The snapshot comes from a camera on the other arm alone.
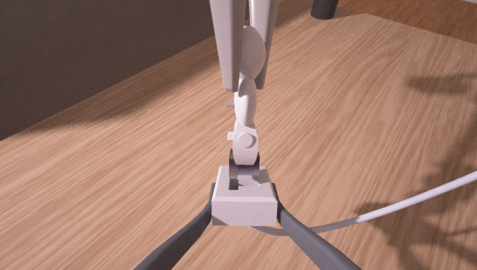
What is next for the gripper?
It's lined up and straight, so slide it straight in.
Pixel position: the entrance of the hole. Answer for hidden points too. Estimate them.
[244, 182]
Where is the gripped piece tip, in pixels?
[244, 172]
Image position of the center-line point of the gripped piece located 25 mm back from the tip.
[244, 130]
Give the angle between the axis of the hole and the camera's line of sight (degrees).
62.5°
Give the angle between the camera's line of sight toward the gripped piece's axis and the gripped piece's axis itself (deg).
64.8°
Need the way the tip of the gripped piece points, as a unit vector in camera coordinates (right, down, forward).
[-0.01, 0.96, 0.26]
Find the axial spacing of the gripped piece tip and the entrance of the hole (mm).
6.3 mm
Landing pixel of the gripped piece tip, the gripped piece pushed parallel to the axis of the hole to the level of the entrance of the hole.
[244, 182]
